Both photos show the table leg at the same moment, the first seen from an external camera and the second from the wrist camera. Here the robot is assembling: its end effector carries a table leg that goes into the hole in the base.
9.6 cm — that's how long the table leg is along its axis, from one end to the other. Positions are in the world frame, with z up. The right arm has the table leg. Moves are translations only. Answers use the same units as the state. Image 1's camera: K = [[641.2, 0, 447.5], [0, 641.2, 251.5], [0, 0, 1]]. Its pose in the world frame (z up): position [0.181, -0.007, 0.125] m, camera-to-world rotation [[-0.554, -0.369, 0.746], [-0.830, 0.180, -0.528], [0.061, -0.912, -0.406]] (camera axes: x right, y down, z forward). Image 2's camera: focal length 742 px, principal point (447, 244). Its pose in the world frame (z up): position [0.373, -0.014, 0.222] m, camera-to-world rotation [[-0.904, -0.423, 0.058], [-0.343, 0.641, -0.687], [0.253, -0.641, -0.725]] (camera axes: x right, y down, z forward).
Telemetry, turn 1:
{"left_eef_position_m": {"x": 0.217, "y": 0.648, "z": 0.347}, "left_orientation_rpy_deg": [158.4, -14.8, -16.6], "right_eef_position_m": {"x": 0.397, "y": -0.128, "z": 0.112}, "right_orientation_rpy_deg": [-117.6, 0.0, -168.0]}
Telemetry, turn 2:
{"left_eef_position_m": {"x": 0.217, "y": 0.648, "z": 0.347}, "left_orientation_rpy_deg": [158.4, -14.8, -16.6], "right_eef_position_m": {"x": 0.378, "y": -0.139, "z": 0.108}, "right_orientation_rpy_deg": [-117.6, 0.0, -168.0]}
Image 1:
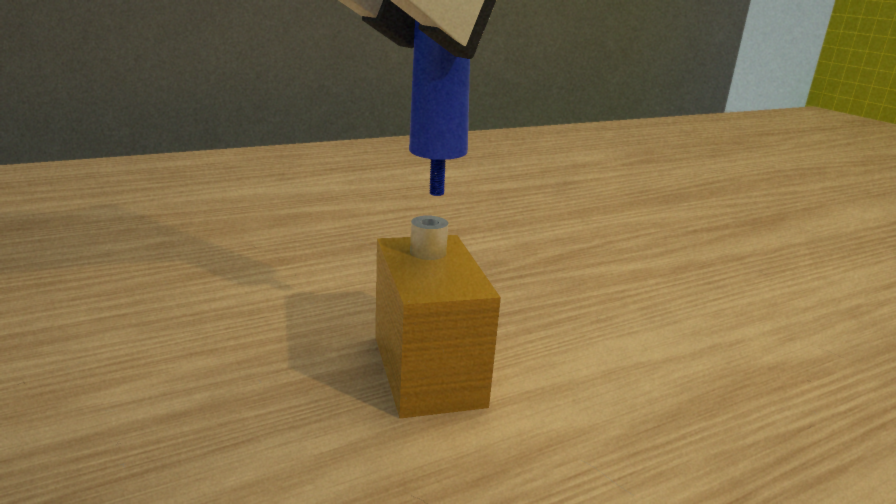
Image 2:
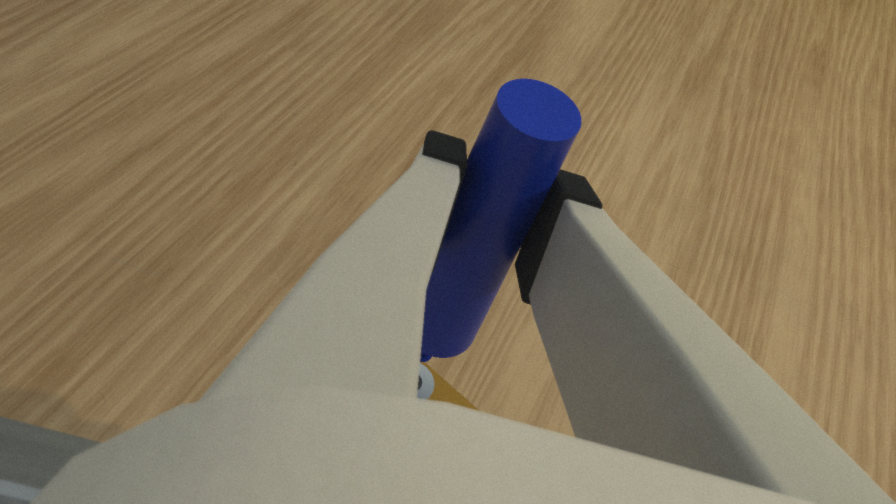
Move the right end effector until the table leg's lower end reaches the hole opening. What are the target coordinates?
{"x": 0.378, "y": -0.136, "z": 0.097}

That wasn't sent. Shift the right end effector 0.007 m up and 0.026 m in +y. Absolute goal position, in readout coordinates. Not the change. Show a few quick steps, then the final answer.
Now at {"x": 0.378, "y": -0.139, "z": 0.108}
Move by {"x": 0.000, "y": 0.026, "z": 0.007}
x: 0.378 + 0.000 = 0.378
y: -0.139 + 0.026 = -0.113
z: 0.108 + 0.007 = 0.115
Final answer: {"x": 0.378, "y": -0.113, "z": 0.115}
